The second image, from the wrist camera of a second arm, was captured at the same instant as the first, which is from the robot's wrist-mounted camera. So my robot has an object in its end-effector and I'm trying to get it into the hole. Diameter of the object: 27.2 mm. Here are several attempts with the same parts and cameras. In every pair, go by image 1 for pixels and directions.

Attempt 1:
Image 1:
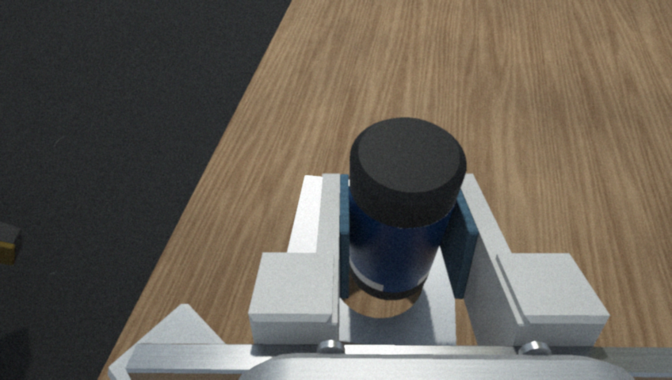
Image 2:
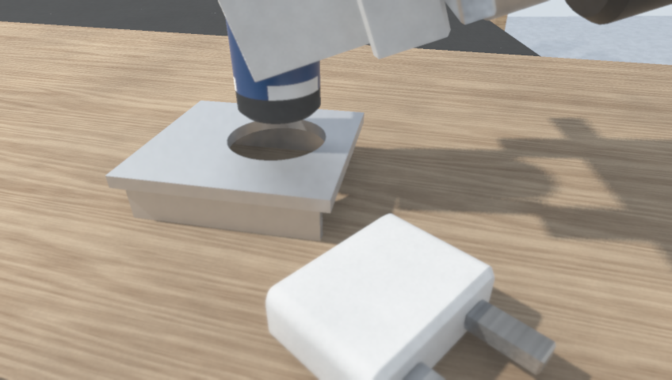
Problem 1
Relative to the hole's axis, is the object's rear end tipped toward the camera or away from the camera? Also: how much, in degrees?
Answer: 0.0°
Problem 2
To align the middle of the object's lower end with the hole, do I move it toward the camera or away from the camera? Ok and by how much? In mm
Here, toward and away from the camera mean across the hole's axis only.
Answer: 0.6 mm away
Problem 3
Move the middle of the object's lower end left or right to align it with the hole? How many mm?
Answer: 3.0 mm left
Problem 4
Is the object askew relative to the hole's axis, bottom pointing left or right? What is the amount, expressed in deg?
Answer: 0.0°

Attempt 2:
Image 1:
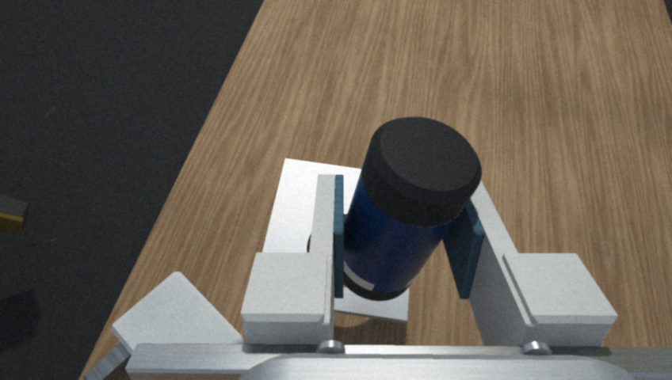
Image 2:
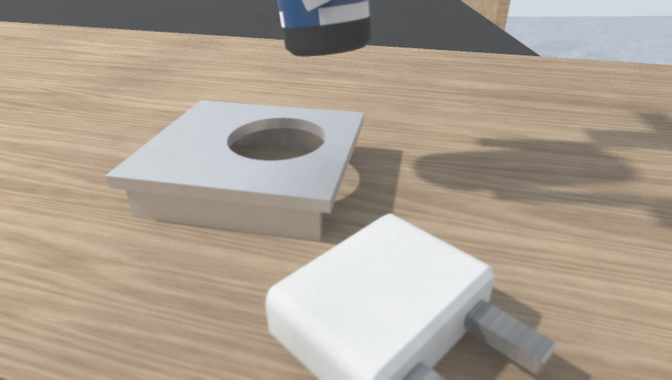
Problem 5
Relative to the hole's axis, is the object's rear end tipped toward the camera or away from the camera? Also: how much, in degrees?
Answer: 8.2° away
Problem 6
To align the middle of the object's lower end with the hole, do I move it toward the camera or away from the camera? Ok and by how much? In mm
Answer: 15.3 mm away
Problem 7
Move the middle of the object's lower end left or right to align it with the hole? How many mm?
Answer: 11.1 mm left
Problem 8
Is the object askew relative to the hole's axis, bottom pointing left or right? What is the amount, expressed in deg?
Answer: 4.7° left

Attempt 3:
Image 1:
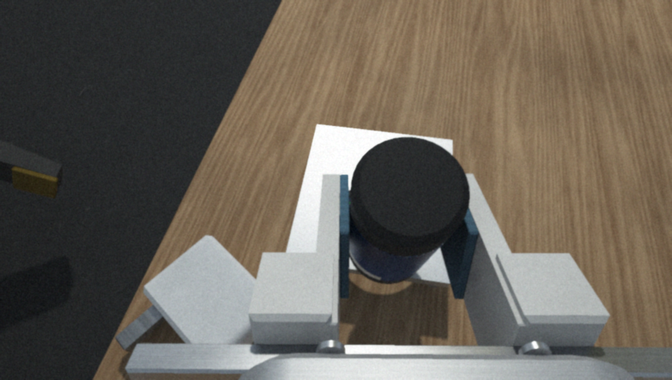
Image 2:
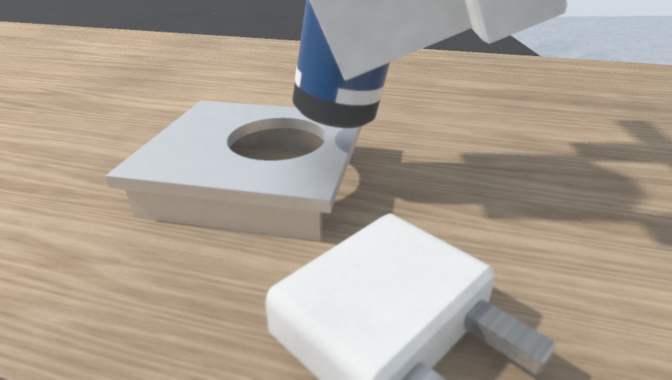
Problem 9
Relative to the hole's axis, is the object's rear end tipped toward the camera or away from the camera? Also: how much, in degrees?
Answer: 10.8° toward
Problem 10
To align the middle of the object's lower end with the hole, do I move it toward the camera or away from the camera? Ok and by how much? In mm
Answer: 18.8 mm away
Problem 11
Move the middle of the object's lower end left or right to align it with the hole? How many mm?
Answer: 3.4 mm left
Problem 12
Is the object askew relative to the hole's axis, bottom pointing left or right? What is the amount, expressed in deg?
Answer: 2.6° left
